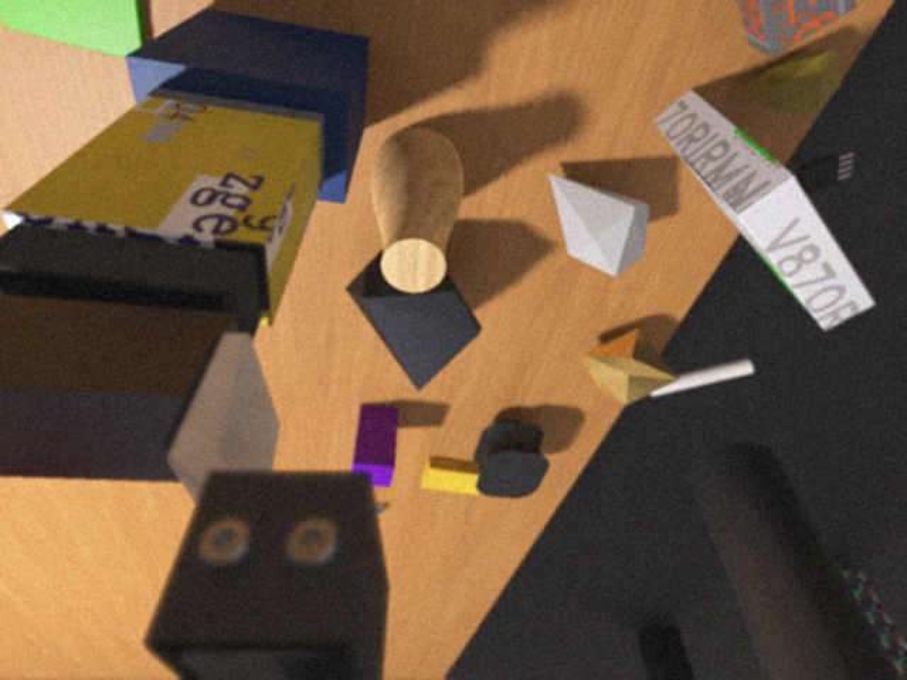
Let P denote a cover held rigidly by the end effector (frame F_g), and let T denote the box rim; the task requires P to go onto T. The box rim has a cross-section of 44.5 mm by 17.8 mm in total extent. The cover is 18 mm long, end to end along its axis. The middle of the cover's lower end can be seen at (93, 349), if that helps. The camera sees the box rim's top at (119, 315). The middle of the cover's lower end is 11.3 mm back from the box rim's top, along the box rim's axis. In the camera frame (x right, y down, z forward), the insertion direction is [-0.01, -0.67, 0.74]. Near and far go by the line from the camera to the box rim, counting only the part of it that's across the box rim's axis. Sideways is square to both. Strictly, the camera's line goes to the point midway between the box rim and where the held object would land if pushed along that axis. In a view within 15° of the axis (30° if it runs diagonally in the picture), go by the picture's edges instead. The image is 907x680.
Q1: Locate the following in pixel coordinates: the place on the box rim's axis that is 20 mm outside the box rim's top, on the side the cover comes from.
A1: (63, 396)
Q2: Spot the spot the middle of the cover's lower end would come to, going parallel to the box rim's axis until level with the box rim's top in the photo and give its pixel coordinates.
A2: (123, 307)
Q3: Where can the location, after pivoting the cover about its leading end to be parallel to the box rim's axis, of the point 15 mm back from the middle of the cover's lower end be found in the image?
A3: (44, 419)
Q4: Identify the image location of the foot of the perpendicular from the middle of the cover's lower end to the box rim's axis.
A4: (90, 357)
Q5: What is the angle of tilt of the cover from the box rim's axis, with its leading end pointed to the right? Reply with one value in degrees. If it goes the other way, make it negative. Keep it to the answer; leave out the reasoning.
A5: -2
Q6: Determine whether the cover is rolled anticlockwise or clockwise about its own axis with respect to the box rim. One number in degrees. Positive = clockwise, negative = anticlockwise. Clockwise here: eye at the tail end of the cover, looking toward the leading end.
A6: 0
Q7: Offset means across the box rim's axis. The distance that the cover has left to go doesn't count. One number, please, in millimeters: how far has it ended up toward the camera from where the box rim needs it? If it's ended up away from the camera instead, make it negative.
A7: +2 mm
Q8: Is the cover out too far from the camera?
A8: No
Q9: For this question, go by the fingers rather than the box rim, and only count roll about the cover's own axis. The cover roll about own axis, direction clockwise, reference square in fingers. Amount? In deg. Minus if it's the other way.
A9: +9
